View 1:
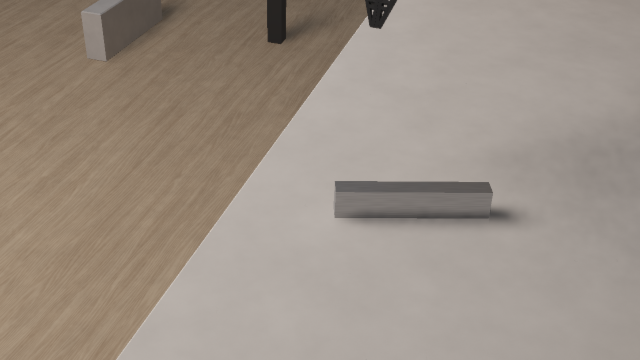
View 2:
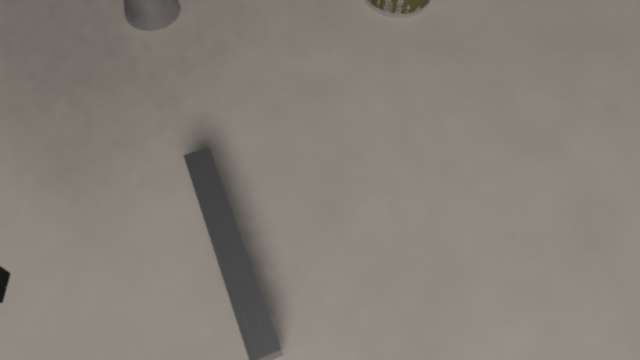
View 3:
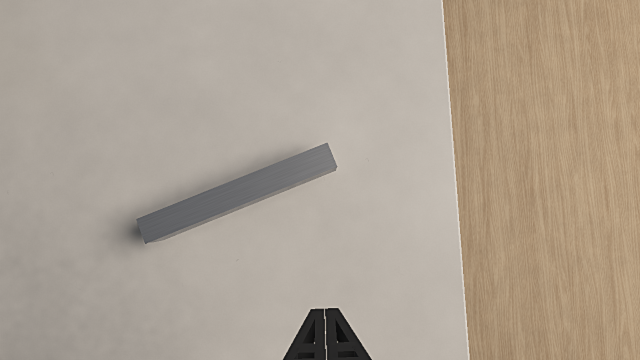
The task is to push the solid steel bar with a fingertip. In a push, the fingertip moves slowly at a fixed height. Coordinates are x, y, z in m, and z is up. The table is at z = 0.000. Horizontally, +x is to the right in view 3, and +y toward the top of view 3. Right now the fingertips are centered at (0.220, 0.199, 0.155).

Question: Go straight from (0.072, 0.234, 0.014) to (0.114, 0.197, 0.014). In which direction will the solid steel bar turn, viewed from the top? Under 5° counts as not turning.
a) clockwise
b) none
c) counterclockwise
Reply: c
